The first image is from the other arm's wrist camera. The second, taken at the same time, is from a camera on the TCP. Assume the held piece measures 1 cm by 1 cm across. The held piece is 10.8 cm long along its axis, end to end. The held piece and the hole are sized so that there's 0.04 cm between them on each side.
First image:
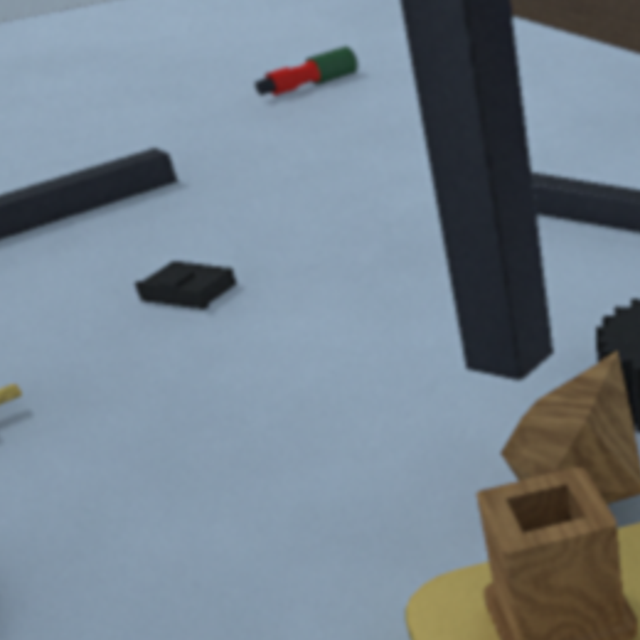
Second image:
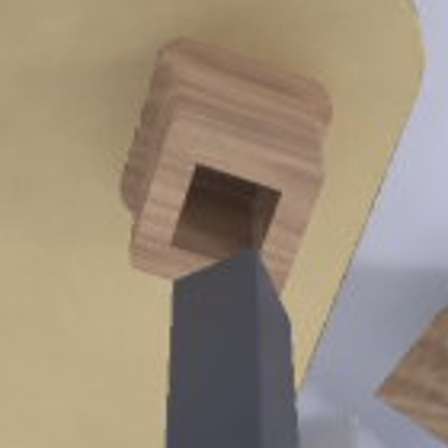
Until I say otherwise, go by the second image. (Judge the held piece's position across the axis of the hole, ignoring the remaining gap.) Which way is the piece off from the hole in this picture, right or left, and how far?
Right, 0.6 mm
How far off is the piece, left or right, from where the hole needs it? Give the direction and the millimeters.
0.6 mm right
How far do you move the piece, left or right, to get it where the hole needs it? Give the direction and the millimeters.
0.6 mm left
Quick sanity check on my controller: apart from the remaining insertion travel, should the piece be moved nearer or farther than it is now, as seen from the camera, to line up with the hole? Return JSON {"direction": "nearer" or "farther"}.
{"direction": "farther"}
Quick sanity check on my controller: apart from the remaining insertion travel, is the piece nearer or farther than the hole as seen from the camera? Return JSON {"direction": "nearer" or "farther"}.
{"direction": "nearer"}
